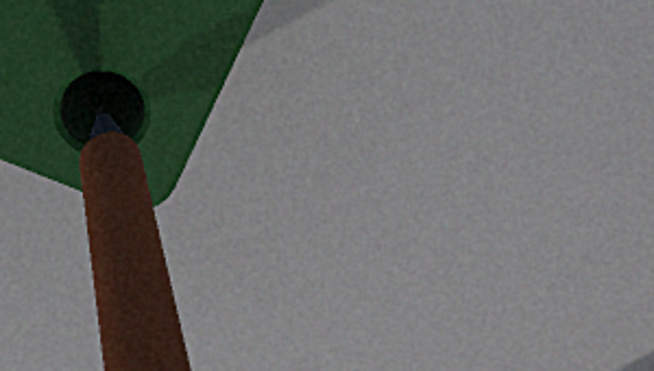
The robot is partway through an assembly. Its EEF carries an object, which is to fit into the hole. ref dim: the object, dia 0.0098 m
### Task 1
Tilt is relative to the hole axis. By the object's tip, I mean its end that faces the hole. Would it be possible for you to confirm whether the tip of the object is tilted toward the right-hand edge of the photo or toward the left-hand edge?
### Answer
It is tilted toward the left-hand edge.

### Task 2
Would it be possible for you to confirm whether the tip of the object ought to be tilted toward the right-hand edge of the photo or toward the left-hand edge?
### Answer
It ought to be tilted toward the right-hand edge.

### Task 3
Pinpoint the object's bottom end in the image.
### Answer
[101, 109]

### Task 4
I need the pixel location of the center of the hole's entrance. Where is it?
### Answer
[101, 112]

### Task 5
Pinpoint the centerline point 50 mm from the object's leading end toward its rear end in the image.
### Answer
[128, 260]

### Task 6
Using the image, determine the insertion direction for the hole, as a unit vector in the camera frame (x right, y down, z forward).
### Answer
[0.01, -0.27, 0.96]

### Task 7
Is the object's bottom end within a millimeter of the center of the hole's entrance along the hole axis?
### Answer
yes

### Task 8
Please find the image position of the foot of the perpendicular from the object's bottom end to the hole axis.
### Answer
[101, 113]

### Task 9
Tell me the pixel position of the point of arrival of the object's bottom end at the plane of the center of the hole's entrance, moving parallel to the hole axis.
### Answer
[101, 108]
